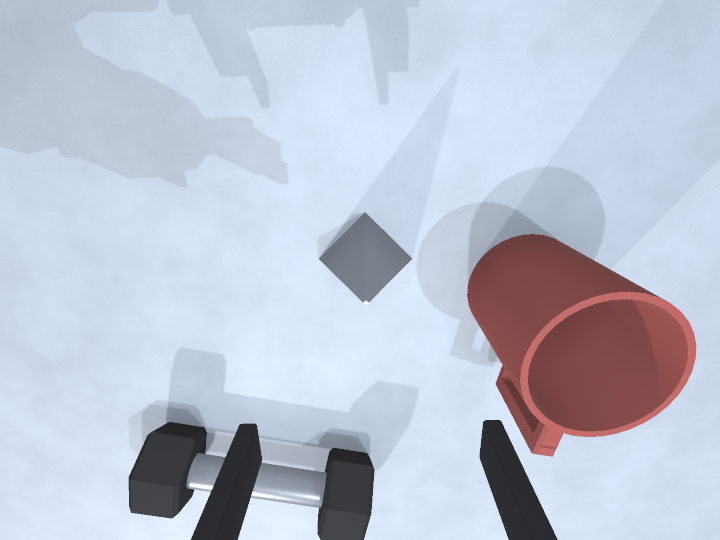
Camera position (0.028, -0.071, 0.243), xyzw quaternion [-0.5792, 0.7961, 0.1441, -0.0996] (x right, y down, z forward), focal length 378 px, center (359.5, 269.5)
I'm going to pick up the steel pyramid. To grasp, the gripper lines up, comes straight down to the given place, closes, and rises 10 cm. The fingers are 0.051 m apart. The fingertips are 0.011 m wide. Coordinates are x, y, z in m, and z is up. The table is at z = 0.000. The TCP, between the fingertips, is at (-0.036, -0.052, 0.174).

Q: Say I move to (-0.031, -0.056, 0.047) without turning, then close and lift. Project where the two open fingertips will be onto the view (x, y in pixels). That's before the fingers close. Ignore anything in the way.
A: (323, 251) and (416, 249)

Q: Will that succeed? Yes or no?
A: No
